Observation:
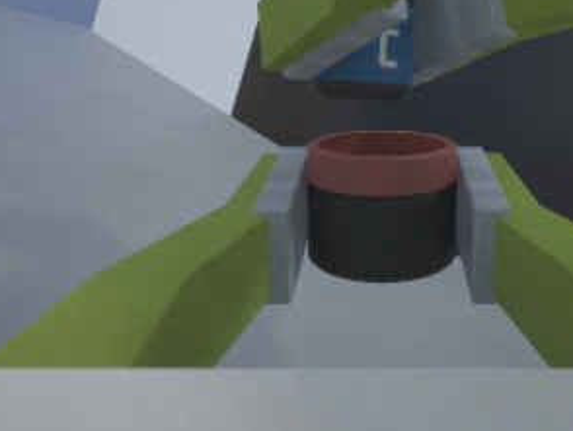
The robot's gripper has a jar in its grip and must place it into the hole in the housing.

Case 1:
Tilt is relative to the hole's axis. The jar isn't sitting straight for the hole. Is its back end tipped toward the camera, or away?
Away
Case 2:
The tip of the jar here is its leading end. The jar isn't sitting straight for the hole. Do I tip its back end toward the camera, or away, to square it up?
Toward
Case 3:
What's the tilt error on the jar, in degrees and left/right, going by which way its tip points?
4° left
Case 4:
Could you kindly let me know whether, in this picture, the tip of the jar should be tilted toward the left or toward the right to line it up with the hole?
The tip should be tilted toward the right.
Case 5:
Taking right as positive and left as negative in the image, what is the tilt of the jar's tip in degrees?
-4°
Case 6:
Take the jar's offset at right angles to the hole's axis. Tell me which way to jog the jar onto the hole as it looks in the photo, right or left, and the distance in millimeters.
Right, 4.2 millimeters
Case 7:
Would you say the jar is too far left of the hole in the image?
Yes
